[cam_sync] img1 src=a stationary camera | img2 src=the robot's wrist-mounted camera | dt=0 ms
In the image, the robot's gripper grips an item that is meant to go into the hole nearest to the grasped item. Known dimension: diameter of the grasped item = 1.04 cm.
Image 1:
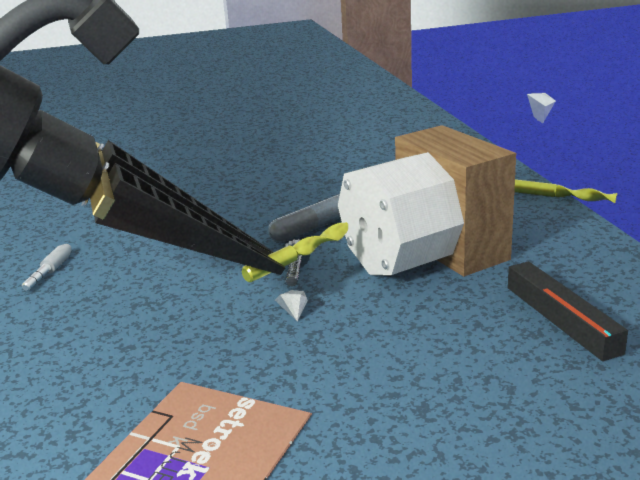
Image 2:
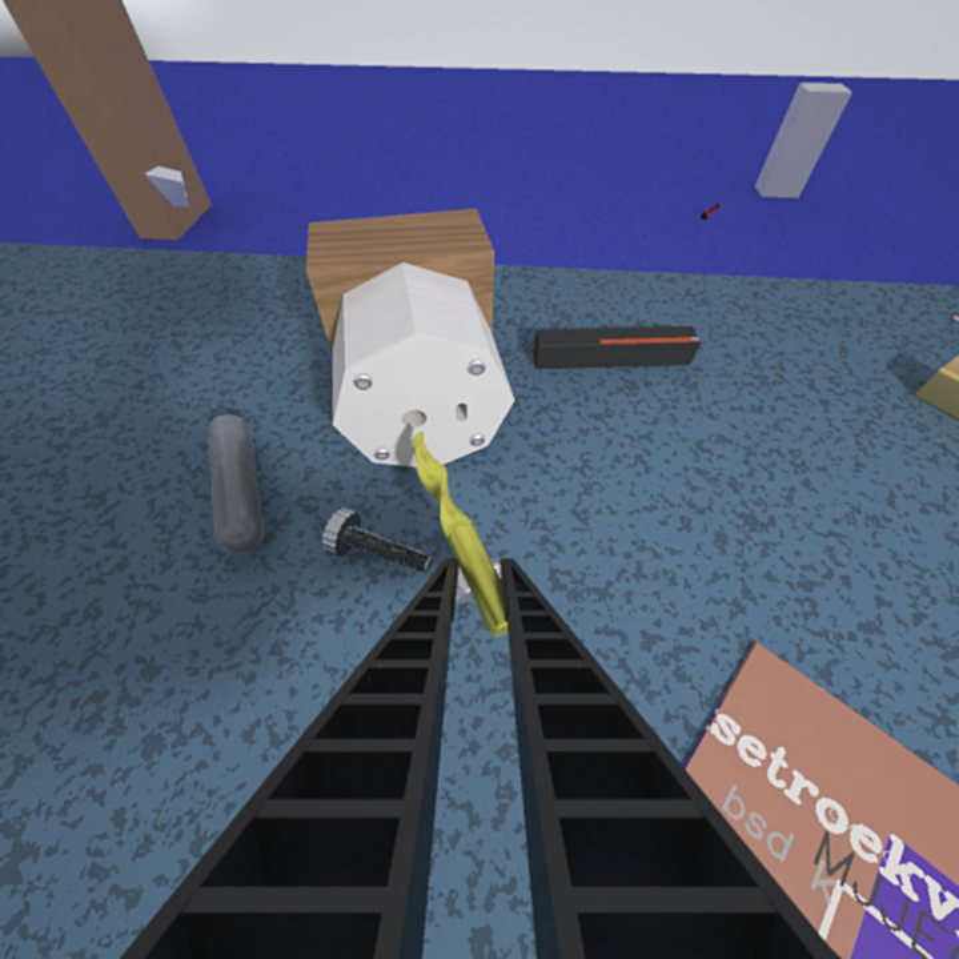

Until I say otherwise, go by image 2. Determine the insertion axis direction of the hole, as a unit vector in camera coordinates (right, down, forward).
[-0.19, -0.79, 0.59]
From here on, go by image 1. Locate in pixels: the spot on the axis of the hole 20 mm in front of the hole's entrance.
(337, 232)
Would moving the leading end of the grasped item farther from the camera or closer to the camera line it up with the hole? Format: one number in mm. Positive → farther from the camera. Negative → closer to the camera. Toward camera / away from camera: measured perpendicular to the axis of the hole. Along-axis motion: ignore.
0.8
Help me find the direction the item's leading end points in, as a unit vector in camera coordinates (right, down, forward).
[0.74, -0.35, 0.58]
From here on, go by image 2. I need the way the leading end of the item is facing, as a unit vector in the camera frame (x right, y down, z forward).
[-0.40, -0.74, 0.54]
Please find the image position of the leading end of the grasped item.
(417, 440)
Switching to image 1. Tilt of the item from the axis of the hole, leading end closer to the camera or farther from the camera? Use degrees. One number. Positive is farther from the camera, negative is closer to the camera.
11
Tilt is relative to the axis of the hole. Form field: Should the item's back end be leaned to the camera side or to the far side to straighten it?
The back end should be leaned 11° to the far side.
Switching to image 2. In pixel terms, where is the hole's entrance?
(414, 419)
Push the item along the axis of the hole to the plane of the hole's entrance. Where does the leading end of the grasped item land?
(413, 416)
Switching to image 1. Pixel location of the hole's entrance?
(363, 224)
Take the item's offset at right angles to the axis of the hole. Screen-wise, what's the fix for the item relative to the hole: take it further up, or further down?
Take it further down on the screen.
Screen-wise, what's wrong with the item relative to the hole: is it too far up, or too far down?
It's too far up on the screen.
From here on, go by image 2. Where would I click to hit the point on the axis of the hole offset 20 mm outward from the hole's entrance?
(419, 455)
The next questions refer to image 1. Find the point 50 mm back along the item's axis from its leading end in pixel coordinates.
(286, 255)
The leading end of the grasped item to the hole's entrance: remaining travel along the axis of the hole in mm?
13.5 mm
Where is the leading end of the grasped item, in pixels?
(345, 228)
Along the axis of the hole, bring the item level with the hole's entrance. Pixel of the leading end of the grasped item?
(363, 222)
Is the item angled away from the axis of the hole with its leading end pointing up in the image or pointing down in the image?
Up
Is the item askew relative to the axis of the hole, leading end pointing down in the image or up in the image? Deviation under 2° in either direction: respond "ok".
Up
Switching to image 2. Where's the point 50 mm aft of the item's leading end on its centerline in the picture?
(466, 543)
